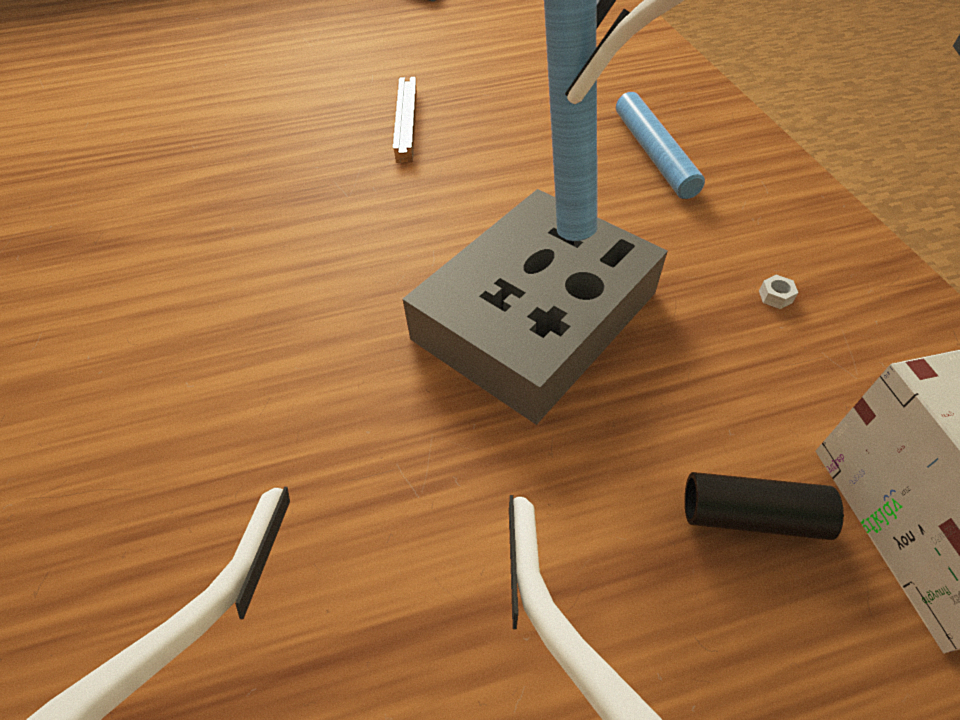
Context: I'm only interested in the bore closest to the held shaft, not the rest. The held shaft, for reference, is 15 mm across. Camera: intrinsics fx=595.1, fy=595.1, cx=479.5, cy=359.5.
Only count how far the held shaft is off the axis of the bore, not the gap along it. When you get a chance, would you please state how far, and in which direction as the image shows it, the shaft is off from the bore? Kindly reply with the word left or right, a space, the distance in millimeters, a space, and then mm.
left 5.7 mm
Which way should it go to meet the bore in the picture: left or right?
Right
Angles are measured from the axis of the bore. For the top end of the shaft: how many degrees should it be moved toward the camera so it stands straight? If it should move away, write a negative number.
+8°
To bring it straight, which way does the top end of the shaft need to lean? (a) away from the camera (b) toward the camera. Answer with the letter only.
b
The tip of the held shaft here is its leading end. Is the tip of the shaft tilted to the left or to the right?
The tip is tilted to the right.
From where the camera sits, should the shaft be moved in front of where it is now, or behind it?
in front
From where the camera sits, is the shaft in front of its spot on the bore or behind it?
behind
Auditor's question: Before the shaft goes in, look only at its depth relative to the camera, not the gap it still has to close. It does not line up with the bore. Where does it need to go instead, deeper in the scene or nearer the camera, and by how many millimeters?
Nearer the camera, 3.7 mm
